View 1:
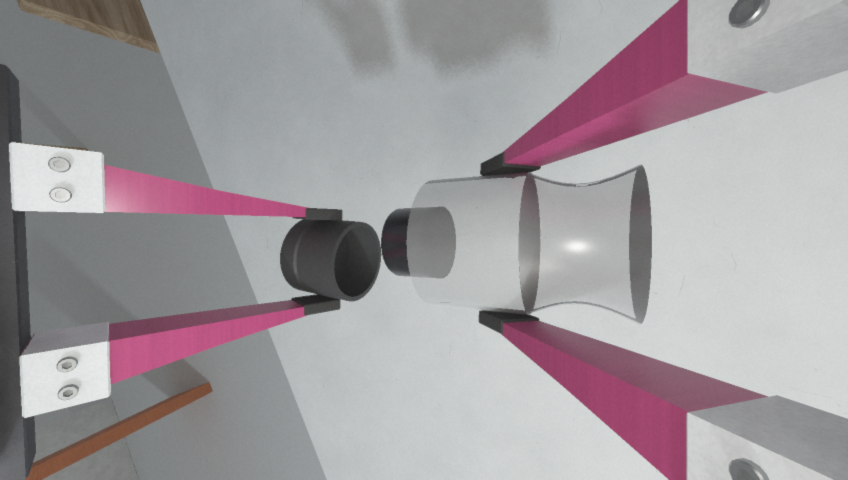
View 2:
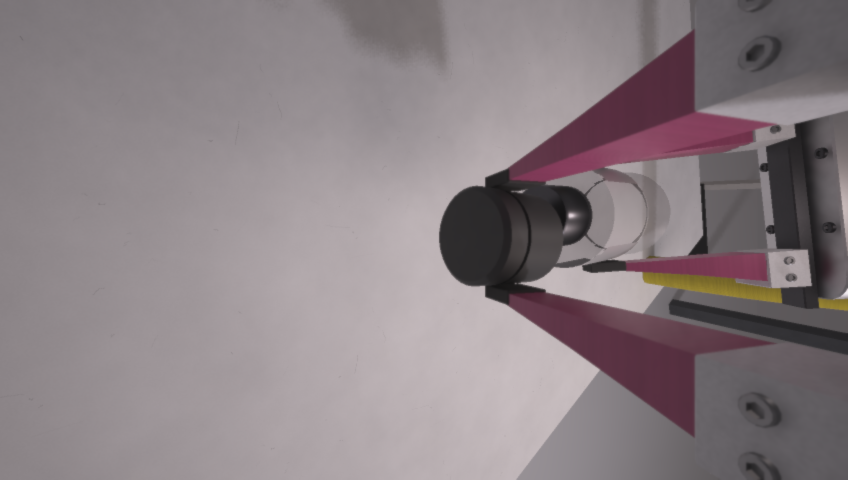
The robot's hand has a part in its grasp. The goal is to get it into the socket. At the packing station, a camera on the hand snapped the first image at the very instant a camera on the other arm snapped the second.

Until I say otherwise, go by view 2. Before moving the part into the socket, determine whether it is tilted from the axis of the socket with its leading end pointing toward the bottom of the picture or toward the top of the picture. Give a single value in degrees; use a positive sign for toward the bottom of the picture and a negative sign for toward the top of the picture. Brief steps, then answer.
Leading end at [537, 216]
50 mm back along its center line: [590, 214]
If it were straight, that would be at [591, 222]
The difference has a component of 7.8 px toward the top of the picture
At about 1.81 px/mm, that's 7.8 / 1.81 = 4.3 mm
Its rear end leans asin(4.3 / 50) = 5° that way, so its leading end points toward the bottom of the picture
So: +5
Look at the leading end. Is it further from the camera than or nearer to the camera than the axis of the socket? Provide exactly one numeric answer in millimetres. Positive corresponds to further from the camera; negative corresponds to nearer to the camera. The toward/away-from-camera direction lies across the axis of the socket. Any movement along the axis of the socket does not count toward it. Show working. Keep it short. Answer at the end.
View 2: leading end at [537, 216], socket at [522, 238]
View 1: leading end at [398, 242], socket at [358, 261]
Let g be the gap along the axis, d the offset away from view 2's camera, and s the offset downward in view 2
s ≈ -9.9 mm
In view 2 it looks 6.0 mm out along the axis: 0.6 g - 0.8 d - 0.05 s = 6.0
In view 1 it looks 16.0 mm out along the axis: 0.8 g + 0.58 d + 0.18 s = 16.0
Solving: g = 17.6 mm, d = 6.3 mm
So: +6.3
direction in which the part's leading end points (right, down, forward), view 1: [-0.90, 0.00, 0.44]
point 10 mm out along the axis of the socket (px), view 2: [536, 238]
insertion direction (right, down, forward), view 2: [-0.80, -0.02, -0.60]
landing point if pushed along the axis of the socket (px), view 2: [512, 214]
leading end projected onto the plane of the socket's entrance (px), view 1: [366, 238]
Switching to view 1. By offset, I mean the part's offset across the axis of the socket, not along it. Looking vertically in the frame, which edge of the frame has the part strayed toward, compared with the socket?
The top edge
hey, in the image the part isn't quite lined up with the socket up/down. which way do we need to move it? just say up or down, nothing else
down
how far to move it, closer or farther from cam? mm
closer, 3.6 mm
